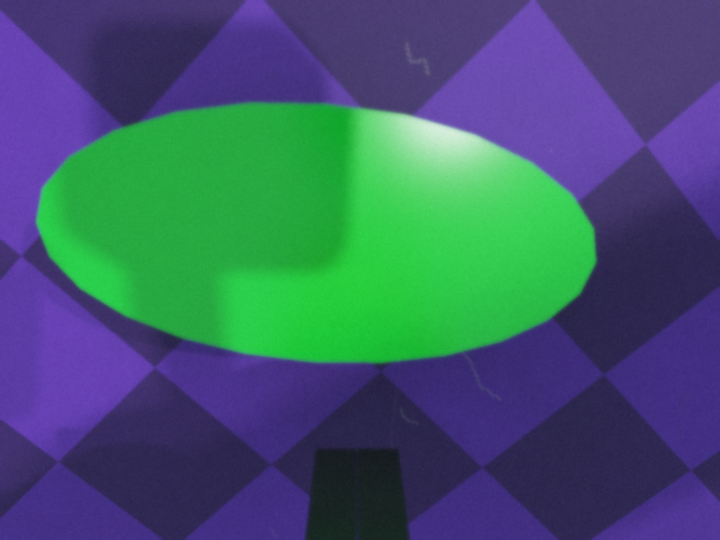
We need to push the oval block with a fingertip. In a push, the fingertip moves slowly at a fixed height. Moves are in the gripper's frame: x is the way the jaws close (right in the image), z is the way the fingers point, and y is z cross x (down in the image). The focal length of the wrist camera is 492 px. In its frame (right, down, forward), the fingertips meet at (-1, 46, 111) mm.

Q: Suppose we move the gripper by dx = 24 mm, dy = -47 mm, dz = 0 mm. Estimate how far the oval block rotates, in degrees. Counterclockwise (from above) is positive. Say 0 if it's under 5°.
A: 26
